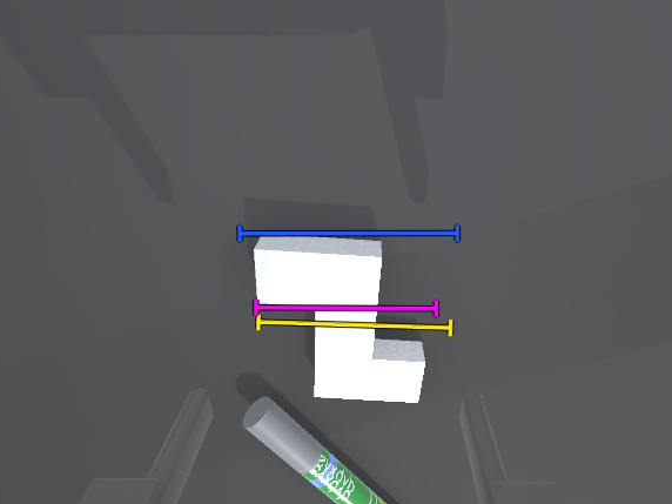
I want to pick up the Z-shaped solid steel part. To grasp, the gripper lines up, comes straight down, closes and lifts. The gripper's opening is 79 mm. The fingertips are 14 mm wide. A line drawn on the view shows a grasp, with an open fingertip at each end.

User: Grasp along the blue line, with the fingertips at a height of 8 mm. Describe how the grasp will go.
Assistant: It slips out as the fingers close.
